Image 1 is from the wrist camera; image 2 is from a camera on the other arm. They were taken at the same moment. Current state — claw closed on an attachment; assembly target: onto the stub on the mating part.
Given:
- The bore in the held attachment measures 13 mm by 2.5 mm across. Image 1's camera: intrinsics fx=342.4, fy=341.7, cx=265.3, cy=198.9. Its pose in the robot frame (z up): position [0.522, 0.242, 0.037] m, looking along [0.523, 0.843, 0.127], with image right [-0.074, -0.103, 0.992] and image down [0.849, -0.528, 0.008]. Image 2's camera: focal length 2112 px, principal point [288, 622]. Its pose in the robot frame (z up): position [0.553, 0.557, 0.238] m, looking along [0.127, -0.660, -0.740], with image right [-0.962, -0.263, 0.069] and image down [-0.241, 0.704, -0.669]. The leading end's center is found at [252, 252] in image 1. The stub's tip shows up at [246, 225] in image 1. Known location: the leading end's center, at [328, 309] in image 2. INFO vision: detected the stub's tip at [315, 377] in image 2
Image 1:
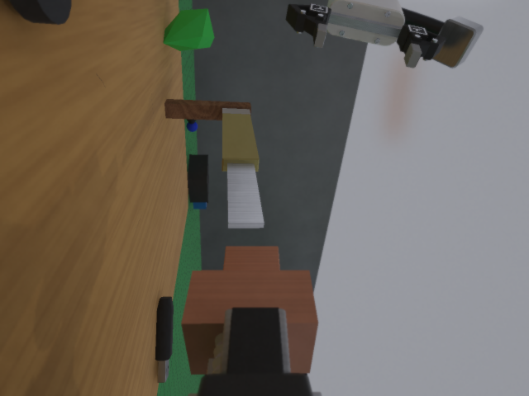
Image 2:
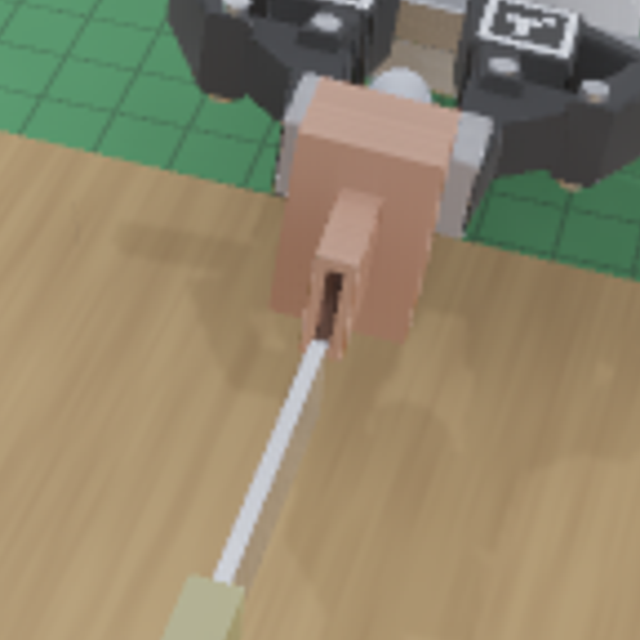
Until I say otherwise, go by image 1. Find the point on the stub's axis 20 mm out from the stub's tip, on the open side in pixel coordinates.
[249, 263]
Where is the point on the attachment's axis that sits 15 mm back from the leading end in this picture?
[251, 288]
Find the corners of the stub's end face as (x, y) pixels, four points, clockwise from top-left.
[228, 222], [264, 222], [263, 227], [228, 227]
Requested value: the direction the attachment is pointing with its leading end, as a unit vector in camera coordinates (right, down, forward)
[-0.02, -0.56, 0.83]
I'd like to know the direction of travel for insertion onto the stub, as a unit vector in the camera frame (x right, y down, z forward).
[-0.10, -0.53, 0.84]
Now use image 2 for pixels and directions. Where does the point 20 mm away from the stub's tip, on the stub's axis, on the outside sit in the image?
[351, 289]
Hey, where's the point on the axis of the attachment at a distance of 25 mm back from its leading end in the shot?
[361, 216]
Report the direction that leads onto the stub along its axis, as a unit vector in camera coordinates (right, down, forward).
[-0.26, 0.70, -0.66]
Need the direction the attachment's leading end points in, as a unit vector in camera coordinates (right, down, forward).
[-0.21, 0.66, -0.72]
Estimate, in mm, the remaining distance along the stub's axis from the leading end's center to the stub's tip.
13.0 mm
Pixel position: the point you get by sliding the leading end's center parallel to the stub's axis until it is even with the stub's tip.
[304, 367]
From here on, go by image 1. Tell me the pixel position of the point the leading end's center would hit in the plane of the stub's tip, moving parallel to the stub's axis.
[249, 229]
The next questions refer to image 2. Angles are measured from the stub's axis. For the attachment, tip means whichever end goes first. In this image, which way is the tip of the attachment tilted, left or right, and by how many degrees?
Right, 2 degrees
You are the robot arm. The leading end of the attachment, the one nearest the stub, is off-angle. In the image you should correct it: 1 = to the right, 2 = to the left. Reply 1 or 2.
2
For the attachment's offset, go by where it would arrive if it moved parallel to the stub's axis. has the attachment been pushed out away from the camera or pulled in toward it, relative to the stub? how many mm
pulled in toward the camera, 0.9 mm
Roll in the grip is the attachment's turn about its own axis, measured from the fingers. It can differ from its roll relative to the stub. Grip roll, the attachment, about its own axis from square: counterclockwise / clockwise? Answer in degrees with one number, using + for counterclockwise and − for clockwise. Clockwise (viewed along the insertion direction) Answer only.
0
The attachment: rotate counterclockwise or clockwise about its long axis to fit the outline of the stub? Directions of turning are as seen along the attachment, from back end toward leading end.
Clockwise
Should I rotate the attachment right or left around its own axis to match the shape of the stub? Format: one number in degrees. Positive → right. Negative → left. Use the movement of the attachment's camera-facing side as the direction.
-3
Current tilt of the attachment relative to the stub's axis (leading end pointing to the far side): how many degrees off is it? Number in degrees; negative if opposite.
-5
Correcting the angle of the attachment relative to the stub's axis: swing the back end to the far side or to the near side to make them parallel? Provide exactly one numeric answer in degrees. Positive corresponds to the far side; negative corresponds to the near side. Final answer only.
-5
